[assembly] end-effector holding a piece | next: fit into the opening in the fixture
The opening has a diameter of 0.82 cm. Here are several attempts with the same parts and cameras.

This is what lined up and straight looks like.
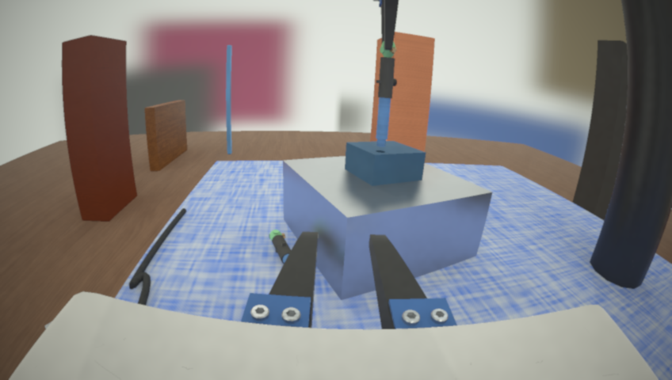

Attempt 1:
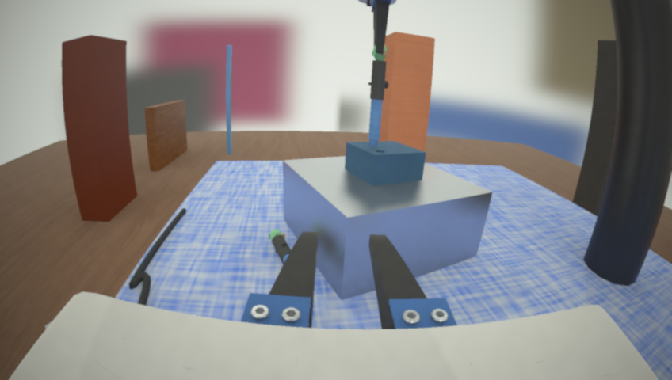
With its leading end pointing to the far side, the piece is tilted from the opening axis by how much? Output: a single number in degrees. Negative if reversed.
-1
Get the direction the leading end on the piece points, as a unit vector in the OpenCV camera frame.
[-0.05, 0.94, 0.32]

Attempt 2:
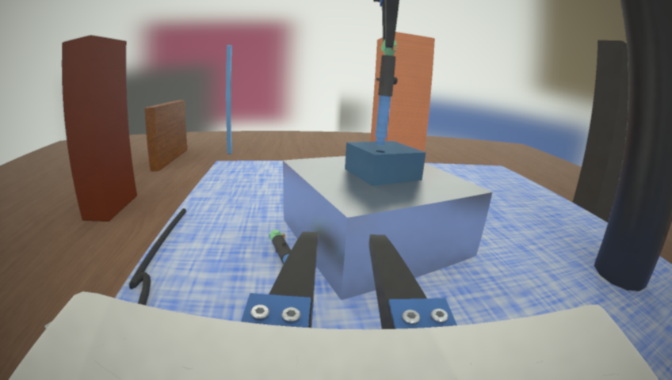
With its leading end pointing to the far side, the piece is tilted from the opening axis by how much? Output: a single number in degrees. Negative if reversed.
0
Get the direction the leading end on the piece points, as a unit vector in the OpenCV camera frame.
[-0.07, 0.93, 0.35]

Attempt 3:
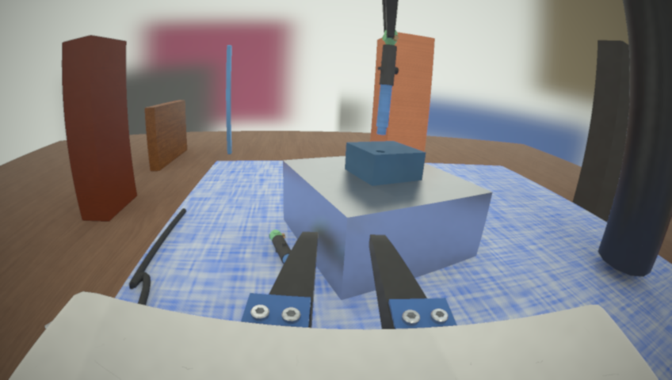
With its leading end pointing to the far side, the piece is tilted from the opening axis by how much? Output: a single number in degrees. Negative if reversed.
-3
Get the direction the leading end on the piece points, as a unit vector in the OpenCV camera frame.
[-0.08, 0.95, 0.29]

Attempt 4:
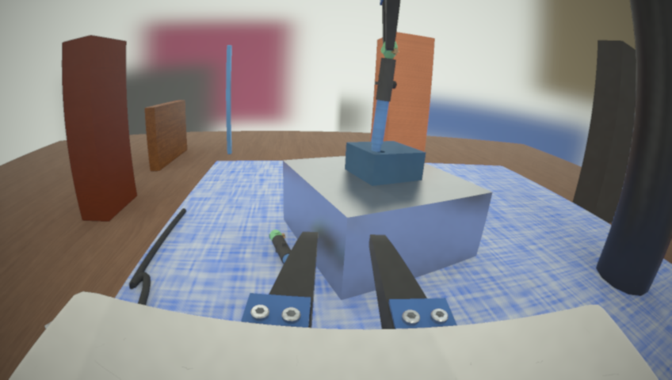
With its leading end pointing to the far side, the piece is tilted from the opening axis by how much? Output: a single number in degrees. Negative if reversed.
1
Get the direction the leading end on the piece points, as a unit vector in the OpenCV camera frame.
[-0.11, 0.92, 0.37]

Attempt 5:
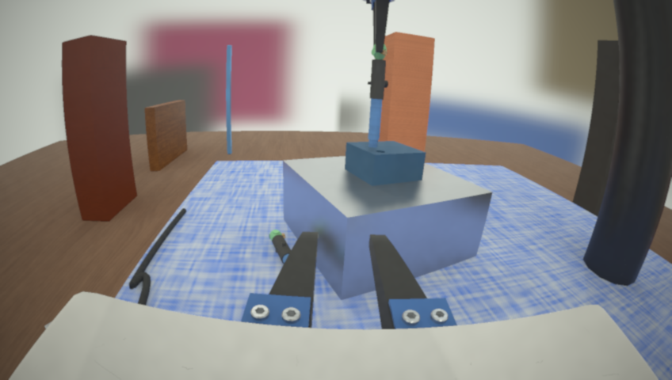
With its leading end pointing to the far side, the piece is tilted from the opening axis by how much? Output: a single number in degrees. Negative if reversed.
-2
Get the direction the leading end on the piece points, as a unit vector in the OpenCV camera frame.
[-0.05, 0.95, 0.31]

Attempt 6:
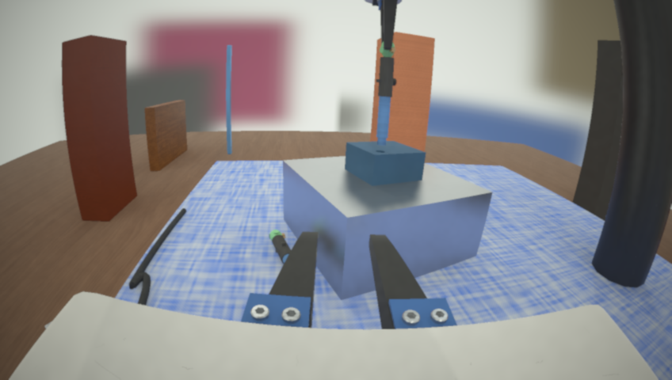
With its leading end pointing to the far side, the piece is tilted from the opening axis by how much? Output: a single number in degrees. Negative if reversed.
-3
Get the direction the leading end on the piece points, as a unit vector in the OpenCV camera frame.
[-0.05, 0.95, 0.29]

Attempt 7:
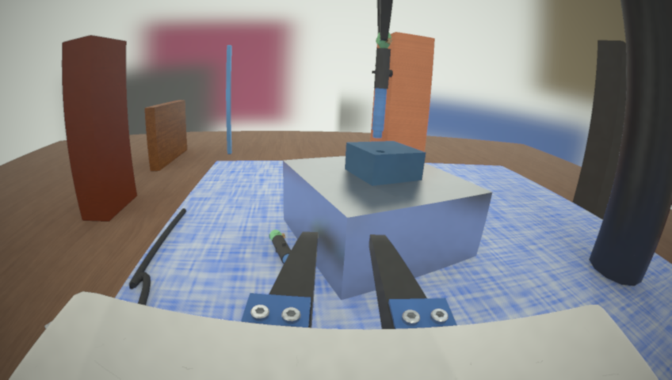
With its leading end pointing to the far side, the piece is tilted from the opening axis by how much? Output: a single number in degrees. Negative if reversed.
0
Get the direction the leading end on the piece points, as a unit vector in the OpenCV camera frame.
[-0.05, 0.94, 0.34]
